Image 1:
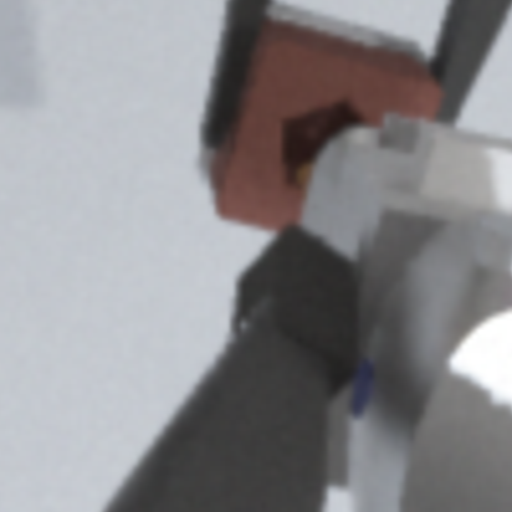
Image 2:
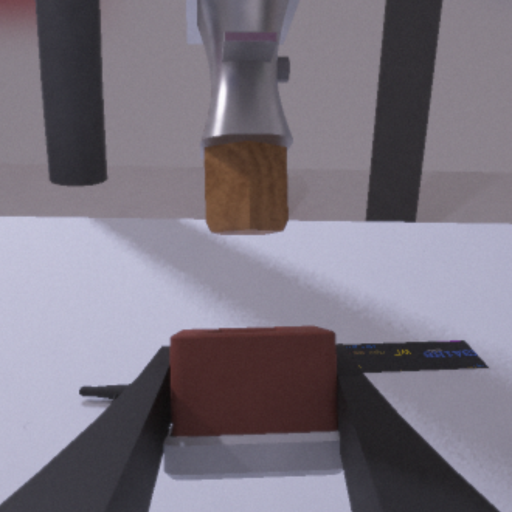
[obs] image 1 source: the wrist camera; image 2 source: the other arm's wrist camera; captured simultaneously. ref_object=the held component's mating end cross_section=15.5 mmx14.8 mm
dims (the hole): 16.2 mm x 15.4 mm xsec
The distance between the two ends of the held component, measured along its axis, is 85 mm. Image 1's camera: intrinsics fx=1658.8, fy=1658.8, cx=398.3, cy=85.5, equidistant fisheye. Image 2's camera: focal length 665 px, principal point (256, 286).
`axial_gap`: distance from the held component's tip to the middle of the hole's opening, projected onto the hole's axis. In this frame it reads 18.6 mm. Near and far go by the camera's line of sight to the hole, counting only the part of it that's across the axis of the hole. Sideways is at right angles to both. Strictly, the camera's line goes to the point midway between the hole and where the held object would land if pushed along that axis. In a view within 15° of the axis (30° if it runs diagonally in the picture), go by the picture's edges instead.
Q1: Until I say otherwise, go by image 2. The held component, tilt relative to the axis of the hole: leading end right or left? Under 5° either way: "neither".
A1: neither
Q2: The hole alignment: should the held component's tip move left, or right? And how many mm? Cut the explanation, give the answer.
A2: 0.3 mm right
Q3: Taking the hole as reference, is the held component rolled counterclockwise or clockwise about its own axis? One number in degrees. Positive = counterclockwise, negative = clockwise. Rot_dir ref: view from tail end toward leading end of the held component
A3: +3
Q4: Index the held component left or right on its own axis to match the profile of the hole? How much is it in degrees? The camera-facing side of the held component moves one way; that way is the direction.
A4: 3° left
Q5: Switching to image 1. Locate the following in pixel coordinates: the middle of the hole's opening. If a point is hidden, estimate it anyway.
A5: (328, 152)
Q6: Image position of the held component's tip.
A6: (346, 192)
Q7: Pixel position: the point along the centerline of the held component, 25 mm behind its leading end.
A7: (374, 250)
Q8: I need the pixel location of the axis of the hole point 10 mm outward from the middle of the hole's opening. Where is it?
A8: (337, 173)
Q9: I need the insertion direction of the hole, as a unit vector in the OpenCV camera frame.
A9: [-0.17, -0.26, 0.95]
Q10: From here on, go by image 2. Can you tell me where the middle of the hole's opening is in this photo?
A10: (250, 330)
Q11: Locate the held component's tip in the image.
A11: (246, 232)
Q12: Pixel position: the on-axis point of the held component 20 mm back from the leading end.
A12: (244, 128)
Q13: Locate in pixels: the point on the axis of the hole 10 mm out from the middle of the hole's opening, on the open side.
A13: (249, 277)
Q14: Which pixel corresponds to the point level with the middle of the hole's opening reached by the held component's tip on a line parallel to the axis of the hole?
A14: (249, 330)
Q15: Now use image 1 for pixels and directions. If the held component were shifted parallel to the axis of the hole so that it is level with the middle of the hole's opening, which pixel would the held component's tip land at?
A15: (330, 153)
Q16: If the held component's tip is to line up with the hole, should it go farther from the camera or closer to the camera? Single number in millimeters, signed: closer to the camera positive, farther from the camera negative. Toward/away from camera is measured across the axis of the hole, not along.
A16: +0.2
